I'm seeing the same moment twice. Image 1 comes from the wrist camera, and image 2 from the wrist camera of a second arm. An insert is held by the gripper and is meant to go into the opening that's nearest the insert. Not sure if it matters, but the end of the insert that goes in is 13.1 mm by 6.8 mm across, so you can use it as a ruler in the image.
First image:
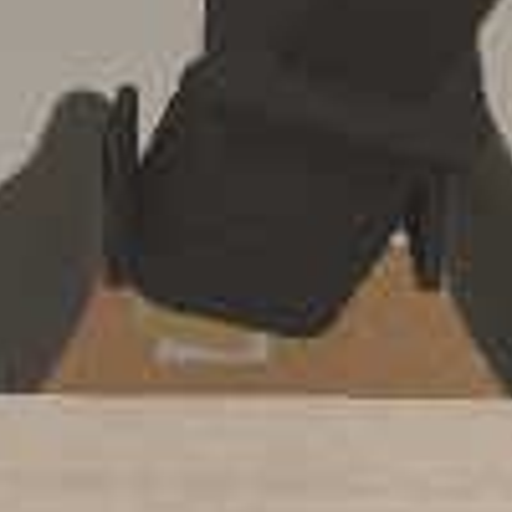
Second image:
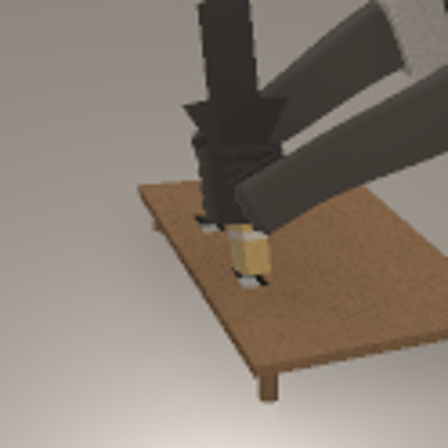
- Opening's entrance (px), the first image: (211, 335)
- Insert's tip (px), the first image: (189, 321)
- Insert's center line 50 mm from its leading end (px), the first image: (364, 28)
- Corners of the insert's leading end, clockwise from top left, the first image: (140, 287), (240, 310), (239, 356), (136, 333)
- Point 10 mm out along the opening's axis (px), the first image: (210, 282)
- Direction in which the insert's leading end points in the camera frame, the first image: [-0.38, 0.66, 0.64]
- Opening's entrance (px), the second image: (249, 275)
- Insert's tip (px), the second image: (251, 271)
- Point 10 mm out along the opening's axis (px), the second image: (248, 244)
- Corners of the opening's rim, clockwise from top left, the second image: (229, 267), (253, 264), (269, 284), (244, 288)
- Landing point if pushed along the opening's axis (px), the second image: (251, 279)
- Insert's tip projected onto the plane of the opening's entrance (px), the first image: (190, 334)

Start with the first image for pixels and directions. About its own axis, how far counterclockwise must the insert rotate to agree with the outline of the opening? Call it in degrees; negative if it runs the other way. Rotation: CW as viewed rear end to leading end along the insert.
0

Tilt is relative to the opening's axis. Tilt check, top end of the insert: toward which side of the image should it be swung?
Left

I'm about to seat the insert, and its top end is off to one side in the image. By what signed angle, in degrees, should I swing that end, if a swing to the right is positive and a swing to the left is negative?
-20°

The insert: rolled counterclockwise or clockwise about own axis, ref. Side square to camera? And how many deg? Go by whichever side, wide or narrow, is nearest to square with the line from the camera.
Counterclockwise, 23°

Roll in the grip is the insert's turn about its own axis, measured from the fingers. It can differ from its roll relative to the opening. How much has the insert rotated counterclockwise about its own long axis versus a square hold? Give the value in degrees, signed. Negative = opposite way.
0

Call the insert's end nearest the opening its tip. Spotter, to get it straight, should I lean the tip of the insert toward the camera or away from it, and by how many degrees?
Toward the camera, 2°

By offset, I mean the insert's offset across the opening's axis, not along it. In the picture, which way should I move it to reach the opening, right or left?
right

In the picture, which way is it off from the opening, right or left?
left
